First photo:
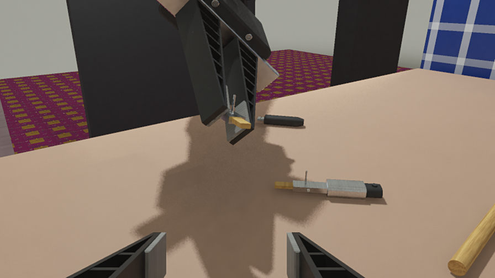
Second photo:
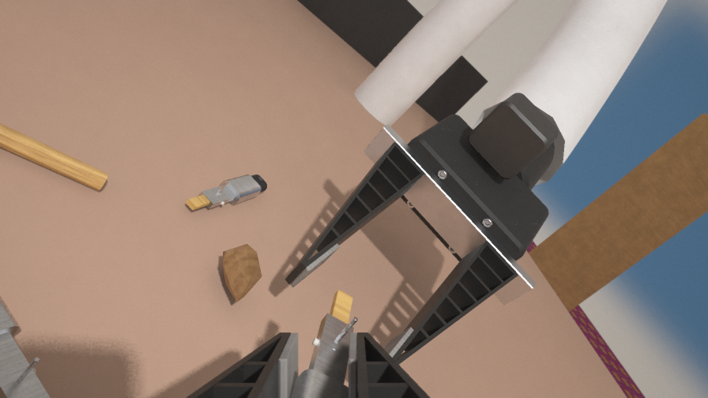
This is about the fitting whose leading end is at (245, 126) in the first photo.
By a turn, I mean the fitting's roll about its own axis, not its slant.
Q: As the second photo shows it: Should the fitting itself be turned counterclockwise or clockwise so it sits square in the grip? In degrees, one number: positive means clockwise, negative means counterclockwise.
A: -32
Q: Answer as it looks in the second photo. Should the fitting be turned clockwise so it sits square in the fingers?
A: no
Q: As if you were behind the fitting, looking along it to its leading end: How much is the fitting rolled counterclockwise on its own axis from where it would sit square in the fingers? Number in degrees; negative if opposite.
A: -32
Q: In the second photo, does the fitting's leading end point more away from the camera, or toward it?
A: away
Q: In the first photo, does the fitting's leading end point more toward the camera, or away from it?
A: toward
